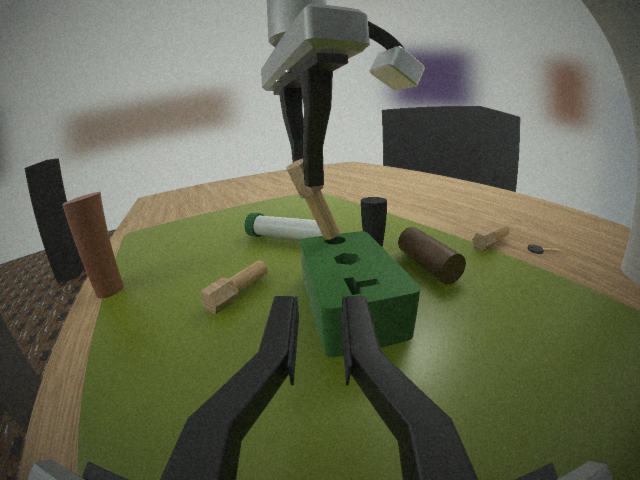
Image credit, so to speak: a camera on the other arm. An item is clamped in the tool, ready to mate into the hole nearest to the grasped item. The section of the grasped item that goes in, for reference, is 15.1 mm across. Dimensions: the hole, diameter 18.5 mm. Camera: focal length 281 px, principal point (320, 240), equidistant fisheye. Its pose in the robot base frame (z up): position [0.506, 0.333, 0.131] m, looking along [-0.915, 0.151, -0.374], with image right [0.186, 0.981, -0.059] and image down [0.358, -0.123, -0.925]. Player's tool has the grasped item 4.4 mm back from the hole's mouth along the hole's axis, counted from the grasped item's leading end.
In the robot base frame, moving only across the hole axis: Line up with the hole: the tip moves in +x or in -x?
+x

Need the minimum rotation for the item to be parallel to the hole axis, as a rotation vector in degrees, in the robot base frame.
[-21, -3, 0]

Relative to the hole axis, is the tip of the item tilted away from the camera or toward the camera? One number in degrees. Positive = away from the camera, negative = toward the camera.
7

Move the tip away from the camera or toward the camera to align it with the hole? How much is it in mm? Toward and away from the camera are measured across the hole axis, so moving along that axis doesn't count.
Hard to tell from this view: somewhere between 7 mm toward and 3 mm away. A closer look or another angle would help.

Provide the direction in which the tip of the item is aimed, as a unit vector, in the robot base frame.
[-0.04, 0.36, -0.93]

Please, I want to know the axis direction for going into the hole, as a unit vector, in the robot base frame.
[0.00, 0.00, -1.00]

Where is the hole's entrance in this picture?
(335, 240)

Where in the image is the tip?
(331, 234)

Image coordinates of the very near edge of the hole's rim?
(335, 244)

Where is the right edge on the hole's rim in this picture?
(345, 239)

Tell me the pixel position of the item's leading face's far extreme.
(331, 230)

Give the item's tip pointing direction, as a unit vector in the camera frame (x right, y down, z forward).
[0.40, 0.80, 0.44]

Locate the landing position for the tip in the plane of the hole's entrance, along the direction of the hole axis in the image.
(332, 239)
